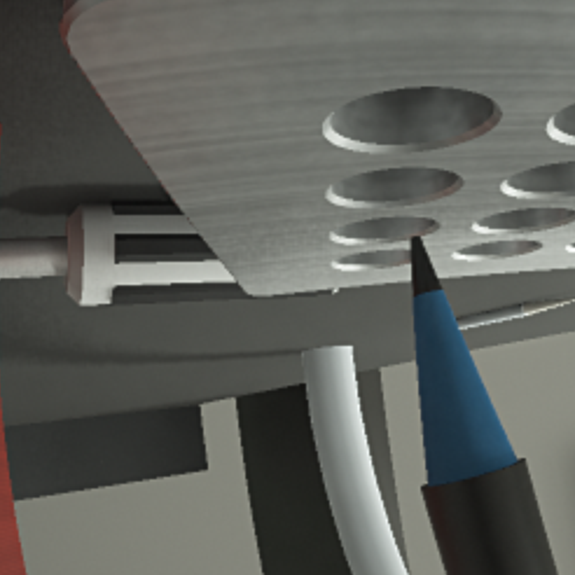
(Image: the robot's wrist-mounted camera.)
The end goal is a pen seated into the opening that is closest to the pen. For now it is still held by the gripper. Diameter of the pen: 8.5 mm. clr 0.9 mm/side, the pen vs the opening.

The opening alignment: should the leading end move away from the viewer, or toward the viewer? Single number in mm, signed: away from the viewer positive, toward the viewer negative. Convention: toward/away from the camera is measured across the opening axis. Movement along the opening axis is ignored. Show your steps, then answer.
Leading end at [415, 237], opening at [394, 189]
Gap along the axis ≈ 4.3 mm
Pushed straight in, it lands at [411, 185]
Its miss has a component of 2.9 px toward the viewer
Scale that way ≈ 3.48 px/mm
Offset = 2.9 / 3.48 = 0.8 mm
Final answer: 0.8
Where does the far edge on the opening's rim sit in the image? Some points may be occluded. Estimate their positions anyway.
[396, 205]
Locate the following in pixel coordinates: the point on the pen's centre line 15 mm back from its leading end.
[459, 424]
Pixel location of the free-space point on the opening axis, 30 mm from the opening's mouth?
[439, 565]
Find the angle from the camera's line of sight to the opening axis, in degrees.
74
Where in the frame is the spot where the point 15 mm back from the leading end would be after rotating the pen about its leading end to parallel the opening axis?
[435, 429]
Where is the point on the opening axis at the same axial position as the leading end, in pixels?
[398, 241]
